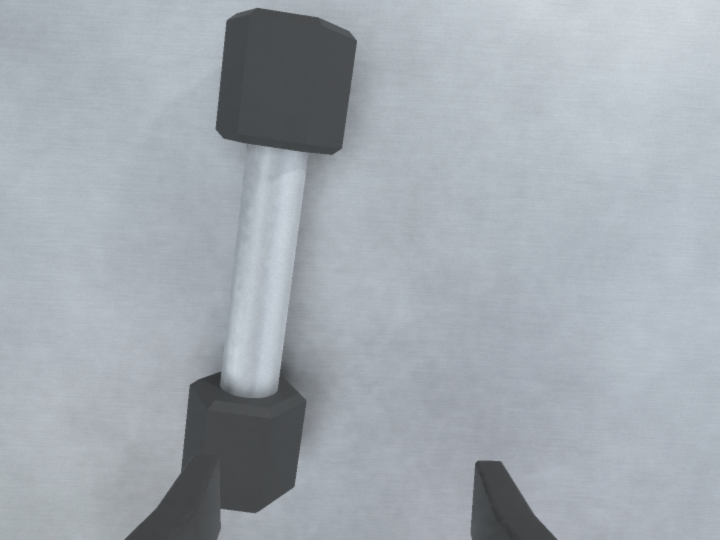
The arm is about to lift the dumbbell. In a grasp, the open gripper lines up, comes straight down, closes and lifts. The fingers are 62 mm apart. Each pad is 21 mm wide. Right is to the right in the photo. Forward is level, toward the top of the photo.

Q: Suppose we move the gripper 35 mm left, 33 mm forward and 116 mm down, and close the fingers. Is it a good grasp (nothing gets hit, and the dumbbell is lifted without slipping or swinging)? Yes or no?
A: Yes

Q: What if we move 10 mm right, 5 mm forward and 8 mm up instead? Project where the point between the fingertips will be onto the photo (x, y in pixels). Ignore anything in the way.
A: (390, 496)

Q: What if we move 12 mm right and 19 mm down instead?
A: (391, 458)

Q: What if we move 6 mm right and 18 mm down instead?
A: (368, 458)

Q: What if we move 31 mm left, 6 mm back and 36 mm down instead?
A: (246, 450)

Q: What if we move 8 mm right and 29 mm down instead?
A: (376, 442)

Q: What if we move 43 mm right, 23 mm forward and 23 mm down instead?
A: (505, 373)

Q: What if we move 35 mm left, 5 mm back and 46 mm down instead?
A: (237, 430)
